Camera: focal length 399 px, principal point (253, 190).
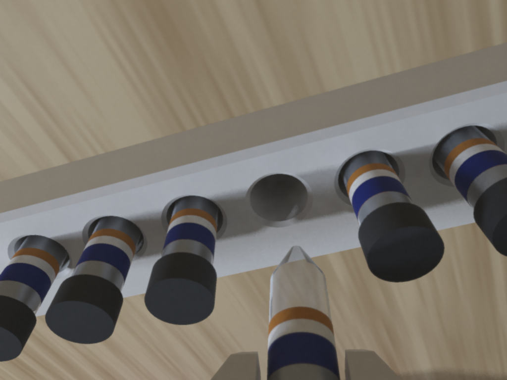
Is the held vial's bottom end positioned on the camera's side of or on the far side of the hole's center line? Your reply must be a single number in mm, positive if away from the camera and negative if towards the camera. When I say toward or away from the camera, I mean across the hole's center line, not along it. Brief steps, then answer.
Tip at (296, 250), hole at (279, 201)
Gap along the axis ≈ 9.2 mm
Pushed straight in, it lands at (292, 220)
Its miss has a component of 20.8 px away from the camera
Scale that way ≈ 3.87 px/mm
Offset = 20.8 / 3.87 = 5.4 mm
=> +5.4
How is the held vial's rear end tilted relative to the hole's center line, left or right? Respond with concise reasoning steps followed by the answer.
Tip at (296, 250)
20 mm back along its center line: (300, 337)
If it were straight, that would be at (309, 342)
The difference has a component of 8.1 px left
At about 6.78 px/mm, that's 8.1 / 6.78 = 1.2 mm
Its rear end leans asin(1.2 / 20) = 3° that way, so its tip points right
=> Left
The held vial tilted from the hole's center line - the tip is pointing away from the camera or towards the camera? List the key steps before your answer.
Tip at (296, 250)
20 mm back along its center line: (300, 337)
If it were straight, that would be at (309, 342)
The difference has a component of 5.6 px towards the camera
At about 4.16 px/mm, that's 5.6 / 4.16 = 1.3 mm
Its rear end leans asin(1.3 / 20) = 4° that way, so its tip points away from the camera
=> Away
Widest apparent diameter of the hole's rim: 59 px
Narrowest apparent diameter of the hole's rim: 48 px
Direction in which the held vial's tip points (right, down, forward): [0.06, -0.51, 0.86]
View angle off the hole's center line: 36°
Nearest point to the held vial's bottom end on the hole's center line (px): (282, 230)
